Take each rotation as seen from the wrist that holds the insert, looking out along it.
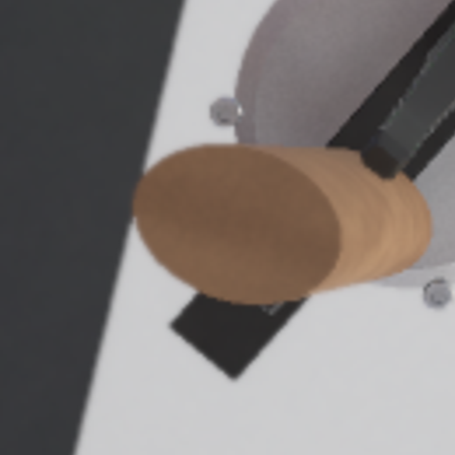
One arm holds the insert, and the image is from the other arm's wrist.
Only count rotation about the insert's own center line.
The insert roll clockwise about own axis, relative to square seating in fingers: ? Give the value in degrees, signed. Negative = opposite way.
27.0
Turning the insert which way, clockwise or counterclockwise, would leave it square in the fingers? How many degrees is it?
Counterclockwise, 27.0°
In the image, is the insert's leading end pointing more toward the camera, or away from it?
Toward
